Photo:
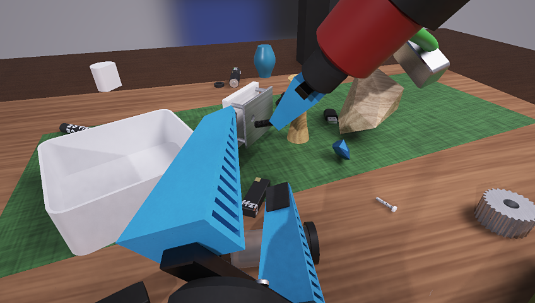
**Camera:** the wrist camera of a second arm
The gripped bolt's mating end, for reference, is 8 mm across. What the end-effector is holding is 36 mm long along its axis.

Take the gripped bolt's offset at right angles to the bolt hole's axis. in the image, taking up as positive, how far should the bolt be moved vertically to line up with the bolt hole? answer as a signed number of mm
+6 mm
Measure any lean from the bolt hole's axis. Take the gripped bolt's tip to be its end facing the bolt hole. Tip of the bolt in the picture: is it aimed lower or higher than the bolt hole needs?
lower
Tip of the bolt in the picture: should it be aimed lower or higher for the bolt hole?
higher
